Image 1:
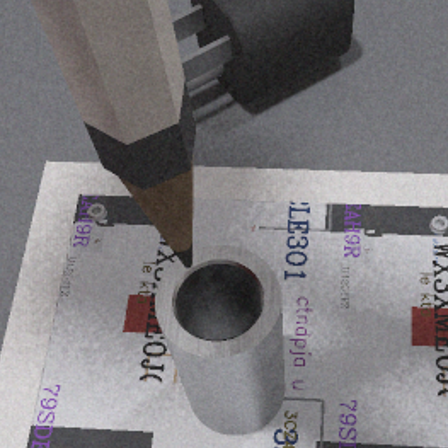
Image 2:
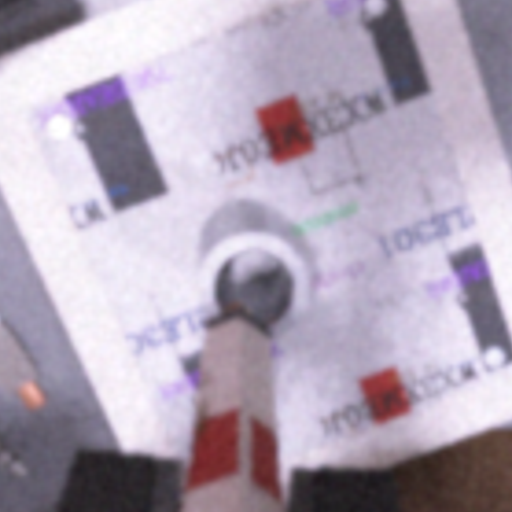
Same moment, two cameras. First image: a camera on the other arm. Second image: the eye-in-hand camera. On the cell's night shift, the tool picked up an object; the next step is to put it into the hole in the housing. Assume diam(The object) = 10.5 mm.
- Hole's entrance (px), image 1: (218, 299)
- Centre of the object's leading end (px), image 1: (188, 264)
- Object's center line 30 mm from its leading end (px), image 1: (139, 115)
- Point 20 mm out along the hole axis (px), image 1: (203, 227)
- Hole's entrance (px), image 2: (253, 289)
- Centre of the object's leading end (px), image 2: (236, 302)
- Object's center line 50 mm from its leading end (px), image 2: (234, 391)
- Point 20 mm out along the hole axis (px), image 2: (259, 317)
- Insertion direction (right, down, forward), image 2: [-0.12, -0.32, 0.94]
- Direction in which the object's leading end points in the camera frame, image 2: [-0.09, -0.31, 0.95]
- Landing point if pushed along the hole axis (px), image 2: (234, 282)
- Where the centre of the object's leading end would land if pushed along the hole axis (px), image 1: (201, 314)
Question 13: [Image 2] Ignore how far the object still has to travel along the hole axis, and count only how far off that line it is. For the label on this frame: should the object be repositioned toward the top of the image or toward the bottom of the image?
Bottom
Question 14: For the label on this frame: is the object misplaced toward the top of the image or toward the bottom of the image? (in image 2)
Top
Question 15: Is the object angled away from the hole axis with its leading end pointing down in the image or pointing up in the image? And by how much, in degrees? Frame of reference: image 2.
Down, 1°
